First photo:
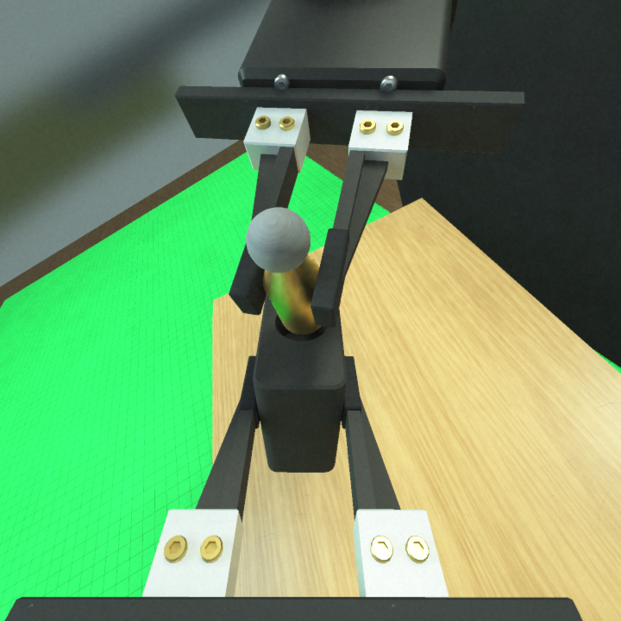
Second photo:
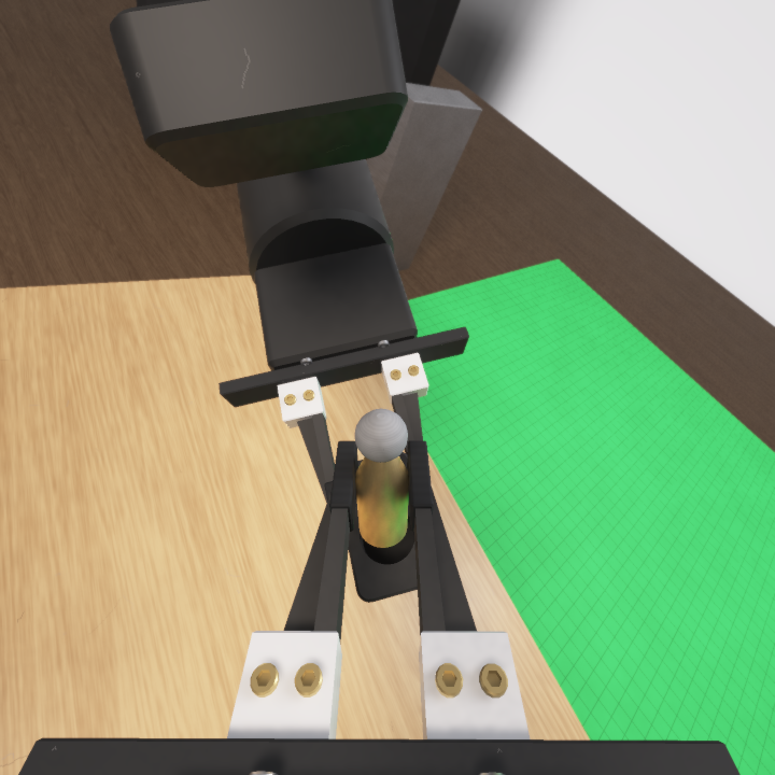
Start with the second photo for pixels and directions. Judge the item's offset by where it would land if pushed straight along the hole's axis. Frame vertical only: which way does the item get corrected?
Toward the bottom
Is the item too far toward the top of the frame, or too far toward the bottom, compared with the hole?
Too far toward the top
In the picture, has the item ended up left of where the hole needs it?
Yes
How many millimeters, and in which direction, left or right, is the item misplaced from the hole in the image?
1 mm, left
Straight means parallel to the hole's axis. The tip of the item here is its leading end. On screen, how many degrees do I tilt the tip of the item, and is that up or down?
25.8°, up
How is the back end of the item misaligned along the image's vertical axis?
Tilted up
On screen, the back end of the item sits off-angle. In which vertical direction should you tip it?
Down
